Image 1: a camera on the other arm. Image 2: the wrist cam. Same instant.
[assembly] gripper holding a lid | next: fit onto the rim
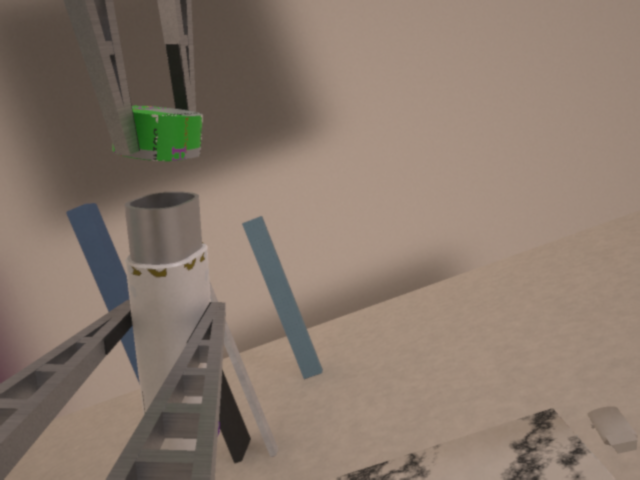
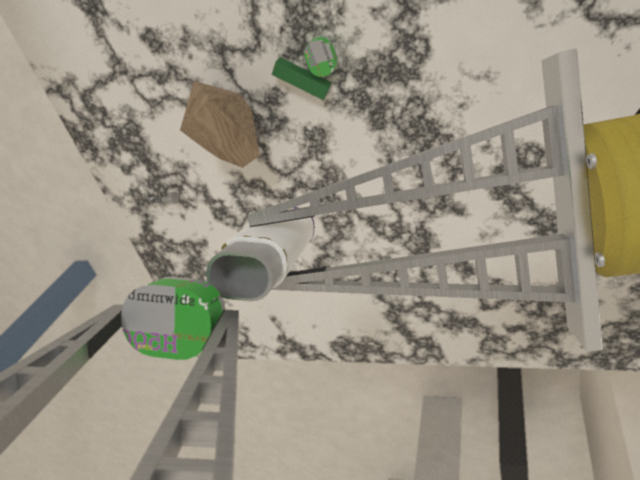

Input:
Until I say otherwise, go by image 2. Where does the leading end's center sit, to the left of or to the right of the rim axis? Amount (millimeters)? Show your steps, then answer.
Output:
Leading end at (184, 311), rim at (238, 277)
Gap along the axis ≈ 11.4 mm
Pushed straight on, it lands at (196, 299)
Its miss has a component of 43.4 px left
Scale that way ≈ 2.71 px/mm
Offset = 43.4 / 2.71 = 16.0 mm
Final answer: Left, 16.0 mm
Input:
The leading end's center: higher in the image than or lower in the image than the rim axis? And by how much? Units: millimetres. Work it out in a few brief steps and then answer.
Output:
Leading end at (184, 311), rim at (238, 277)
Gap along the axis ≈ 11.4 mm
Pushed straight on, it lands at (196, 299)
Its miss has a component of 25.1 px toward the bottom of the picture
Scale that way ≈ 2.67 px/mm
Offset = 25.1 / 2.67 = 9.4 mm
Final answer: Lower, 9.4 mm
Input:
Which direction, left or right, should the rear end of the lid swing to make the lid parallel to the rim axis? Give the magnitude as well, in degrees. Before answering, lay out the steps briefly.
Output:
Leading end at (184, 311)
10 mm back along its center line: (170, 319)
If it were straight, that would be at (171, 323)
The difference has a component of 0.9 px left
At about 2.98 px/mm, that's 0.9 / 2.98 = 0.3 mm
Its rear end leans asin(0.3 / 10) = 2° that way, so its leading end points right
Final answer: Right, 2°
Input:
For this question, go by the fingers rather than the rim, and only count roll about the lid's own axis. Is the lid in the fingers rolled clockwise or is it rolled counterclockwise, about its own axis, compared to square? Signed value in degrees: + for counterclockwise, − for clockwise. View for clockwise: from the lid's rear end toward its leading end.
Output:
-1
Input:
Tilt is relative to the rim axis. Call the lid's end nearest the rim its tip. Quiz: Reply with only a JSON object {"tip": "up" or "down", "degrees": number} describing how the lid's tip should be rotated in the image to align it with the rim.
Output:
{"tip": "up", "degrees": 7}
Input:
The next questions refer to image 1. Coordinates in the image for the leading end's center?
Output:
(158, 153)
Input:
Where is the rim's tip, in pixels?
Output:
(163, 199)
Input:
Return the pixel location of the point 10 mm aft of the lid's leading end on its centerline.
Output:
(159, 122)
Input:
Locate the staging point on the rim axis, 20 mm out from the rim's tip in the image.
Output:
(157, 131)
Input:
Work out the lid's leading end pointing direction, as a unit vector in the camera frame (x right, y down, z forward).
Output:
[-0.12, 0.95, 0.30]
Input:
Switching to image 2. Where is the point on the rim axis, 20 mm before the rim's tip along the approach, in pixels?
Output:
(220, 296)
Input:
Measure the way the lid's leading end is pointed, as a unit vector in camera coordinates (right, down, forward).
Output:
[0.17, -0.12, 0.98]
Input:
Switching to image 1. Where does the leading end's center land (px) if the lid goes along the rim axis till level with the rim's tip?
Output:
(161, 187)
